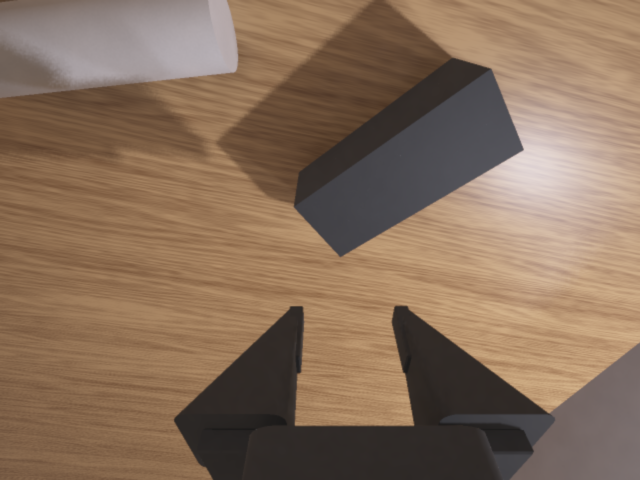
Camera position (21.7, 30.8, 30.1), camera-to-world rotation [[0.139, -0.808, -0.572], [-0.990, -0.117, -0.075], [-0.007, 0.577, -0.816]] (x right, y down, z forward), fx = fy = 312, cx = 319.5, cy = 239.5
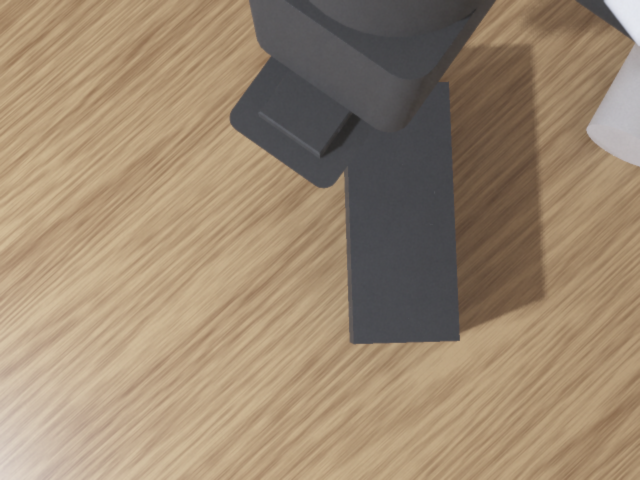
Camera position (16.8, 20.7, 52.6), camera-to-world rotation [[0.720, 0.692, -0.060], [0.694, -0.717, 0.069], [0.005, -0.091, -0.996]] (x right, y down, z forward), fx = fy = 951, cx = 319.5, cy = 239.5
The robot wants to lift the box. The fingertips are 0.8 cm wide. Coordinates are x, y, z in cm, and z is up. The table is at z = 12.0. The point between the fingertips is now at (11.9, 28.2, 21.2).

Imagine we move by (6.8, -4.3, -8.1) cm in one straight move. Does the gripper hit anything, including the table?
Yes.

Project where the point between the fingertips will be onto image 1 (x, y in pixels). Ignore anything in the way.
(444, 112)

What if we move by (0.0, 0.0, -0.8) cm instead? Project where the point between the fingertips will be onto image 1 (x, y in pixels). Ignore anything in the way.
(346, 299)

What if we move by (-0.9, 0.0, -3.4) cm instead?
(340, 275)

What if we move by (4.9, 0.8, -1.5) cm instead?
(350, 189)

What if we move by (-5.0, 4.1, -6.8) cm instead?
(268, 279)
